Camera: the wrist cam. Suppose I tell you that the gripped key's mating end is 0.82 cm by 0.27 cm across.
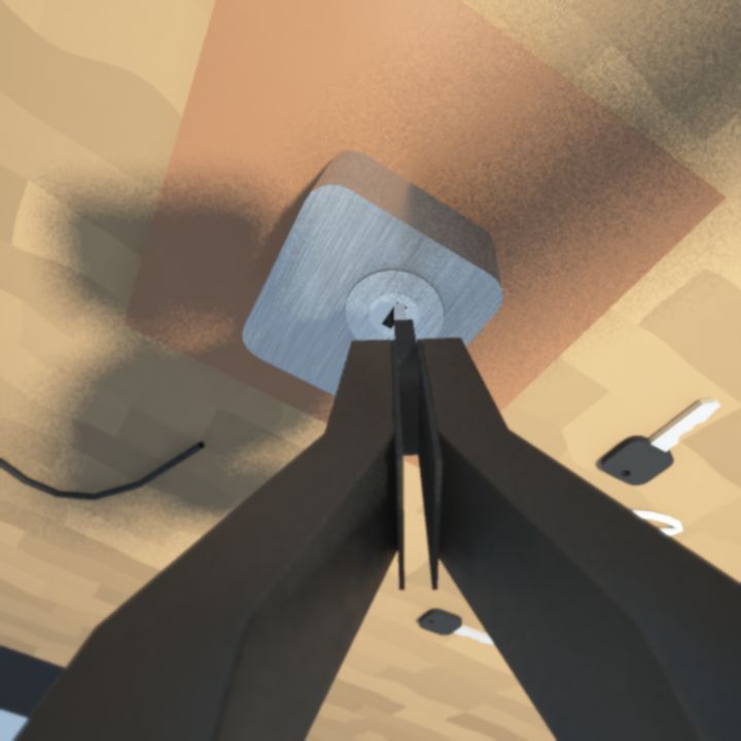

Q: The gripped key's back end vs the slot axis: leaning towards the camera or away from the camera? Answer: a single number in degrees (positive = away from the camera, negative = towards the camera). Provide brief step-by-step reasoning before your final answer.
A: If it were straight, the gripped key would be seen about 32° from end-on
It's seen about 21° from end-on
Its back end leans 32 - 21 = 11° towards the camera, so its tip points away from the camera
Answer: -11
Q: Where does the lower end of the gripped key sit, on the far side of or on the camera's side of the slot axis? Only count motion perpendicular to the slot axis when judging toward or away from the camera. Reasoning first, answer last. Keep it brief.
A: Tip at (399, 313), slot at (394, 315)
Gap along the axis ≈ 5.5 mm
Pushed straight in, it lands at (400, 303)
Its miss has a component of 12.7 px towards the camera
Scale that way ≈ 3.08 px/mm
Offset = 12.7 / 3.08 = 4.1 mm
Answer: camera's side
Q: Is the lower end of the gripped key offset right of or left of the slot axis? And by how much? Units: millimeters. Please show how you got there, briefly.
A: Tip at (399, 313), slot at (394, 315)
Gap along the axis ≈ 5.5 mm
Pushed straight in, it lands at (400, 303)
Its miss has a component of 4.7 px right
Scale that way ≈ 3.58 px/mm
Offset = 4.7 / 3.58 = 1.3 mm
Answer: right, 1.3 mm
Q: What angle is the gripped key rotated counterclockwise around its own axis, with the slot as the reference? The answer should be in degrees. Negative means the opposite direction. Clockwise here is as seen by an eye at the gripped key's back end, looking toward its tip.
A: +32
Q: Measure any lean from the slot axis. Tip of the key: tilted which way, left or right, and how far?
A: 5° to the left
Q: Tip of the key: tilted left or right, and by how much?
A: Left by 5°
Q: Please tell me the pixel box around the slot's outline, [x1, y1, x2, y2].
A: [381, 301, 407, 329]
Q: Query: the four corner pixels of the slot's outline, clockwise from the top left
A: (397, 301), (407, 307), (391, 329), (381, 323)
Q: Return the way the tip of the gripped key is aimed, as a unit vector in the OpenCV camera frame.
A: [0.02, -0.46, 0.89]
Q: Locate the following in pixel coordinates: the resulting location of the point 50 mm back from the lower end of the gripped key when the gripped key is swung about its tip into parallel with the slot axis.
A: (379, 450)
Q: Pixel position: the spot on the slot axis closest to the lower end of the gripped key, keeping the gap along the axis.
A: (392, 326)
